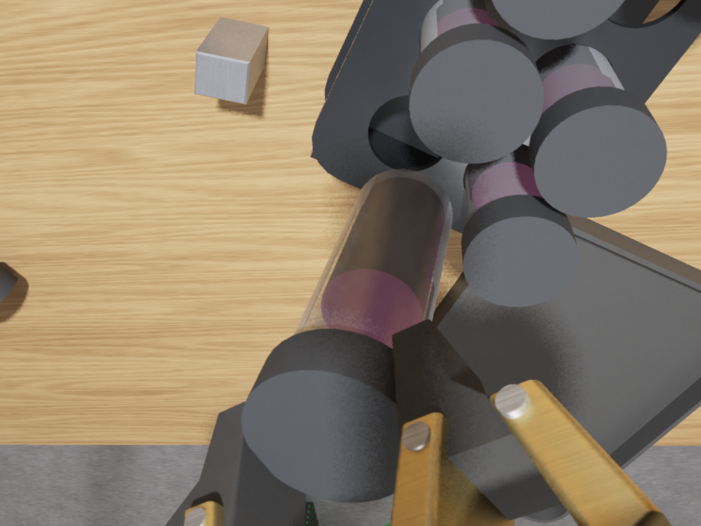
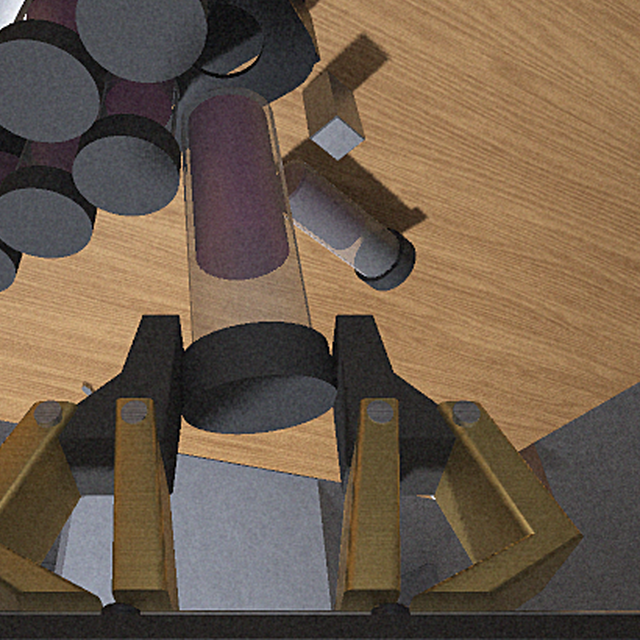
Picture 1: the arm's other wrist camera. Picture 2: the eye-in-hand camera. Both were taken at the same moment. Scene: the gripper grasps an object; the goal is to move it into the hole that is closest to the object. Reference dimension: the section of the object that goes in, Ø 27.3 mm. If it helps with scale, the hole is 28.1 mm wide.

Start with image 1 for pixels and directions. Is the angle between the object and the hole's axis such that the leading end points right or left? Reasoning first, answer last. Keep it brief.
Leading end at (404, 211)
50 mm back along its center line: (369, 318)
If it were straight, that would be at (399, 335)
The difference has a component of 30.9 px left
At about 4.51 px/mm, that's 30.9 / 4.51 = 6.9 mm
Its tail end leans asin(6.9 / 50) = 8° that way, so its leading end points right
Answer: Right
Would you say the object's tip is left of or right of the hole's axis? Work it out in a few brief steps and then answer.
Leading end at (404, 211), hole at (410, 134)
Gap along the axis ≈ 45.8 mm
Pushed straight in, it lands at (407, 136)
Its miss has a component of 2.9 px left
Scale that way ≈ 3.02 px/mm
Offset = 2.9 / 3.02 = 1.0 mm
Answer: Left
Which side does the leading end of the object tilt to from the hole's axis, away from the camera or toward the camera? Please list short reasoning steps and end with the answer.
Leading end at (404, 211)
50 mm back along its center line: (369, 318)
If it were straight, that would be at (399, 335)
The difference has a component of 13.4 px toward the camera
At about 3.33 px/mm, that's 13.4 / 3.33 = 4.0 mm
Its tail end leans asin(4.0 / 50) = 5° that way, so its leading end points away from the camera
Answer: Away
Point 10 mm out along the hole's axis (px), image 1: (409, 149)
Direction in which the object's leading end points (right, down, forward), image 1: [0.22, -0.53, 0.82]
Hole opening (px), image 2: (223, 42)
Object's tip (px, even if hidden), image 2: (227, 120)
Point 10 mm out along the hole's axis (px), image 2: (223, 57)
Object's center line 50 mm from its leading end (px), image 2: (243, 262)
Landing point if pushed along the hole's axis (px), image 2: (226, 43)
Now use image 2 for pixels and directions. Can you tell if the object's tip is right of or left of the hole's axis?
Right
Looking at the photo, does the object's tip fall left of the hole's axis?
No
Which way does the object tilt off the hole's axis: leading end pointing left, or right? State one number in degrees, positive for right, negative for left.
-4
